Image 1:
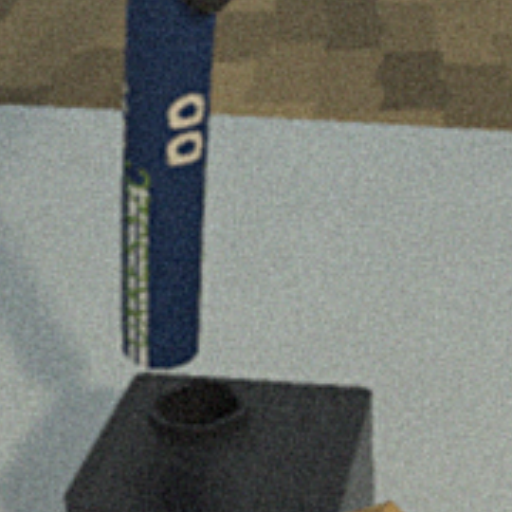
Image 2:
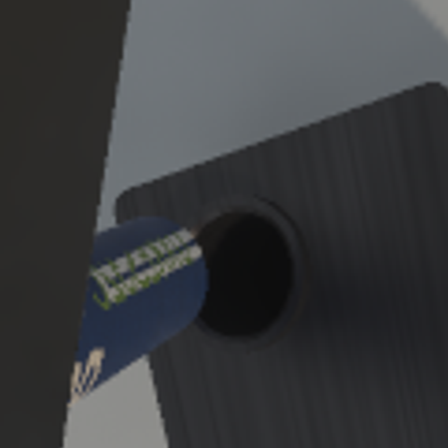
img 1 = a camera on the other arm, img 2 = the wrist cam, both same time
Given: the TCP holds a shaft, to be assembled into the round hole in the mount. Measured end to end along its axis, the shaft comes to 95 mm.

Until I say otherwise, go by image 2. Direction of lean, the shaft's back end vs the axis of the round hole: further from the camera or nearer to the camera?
Nearer

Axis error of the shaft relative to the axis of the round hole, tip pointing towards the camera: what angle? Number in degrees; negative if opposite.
-10

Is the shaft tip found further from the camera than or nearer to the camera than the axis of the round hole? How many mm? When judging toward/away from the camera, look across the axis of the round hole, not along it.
7 mm further

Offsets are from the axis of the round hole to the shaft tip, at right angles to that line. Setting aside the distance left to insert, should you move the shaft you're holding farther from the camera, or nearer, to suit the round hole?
Nearer

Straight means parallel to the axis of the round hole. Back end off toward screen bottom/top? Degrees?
Toward screen bottom, 8°

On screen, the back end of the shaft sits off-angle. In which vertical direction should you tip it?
Up
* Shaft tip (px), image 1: (160, 345)
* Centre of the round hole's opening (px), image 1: (198, 402)
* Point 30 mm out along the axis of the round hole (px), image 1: (187, 260)
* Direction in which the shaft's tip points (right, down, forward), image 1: [-0.18, 0.83, 0.53]
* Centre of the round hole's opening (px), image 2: (235, 275)
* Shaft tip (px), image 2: (152, 278)
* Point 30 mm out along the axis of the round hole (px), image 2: (136, 275)
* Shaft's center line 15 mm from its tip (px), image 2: (118, 295)
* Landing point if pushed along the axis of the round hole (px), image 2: (187, 277)
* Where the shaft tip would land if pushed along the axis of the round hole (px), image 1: (165, 395)

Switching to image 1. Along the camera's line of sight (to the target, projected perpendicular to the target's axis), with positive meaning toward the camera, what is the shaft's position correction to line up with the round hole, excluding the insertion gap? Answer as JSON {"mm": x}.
{"mm": 4}

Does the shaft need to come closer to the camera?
Yes.
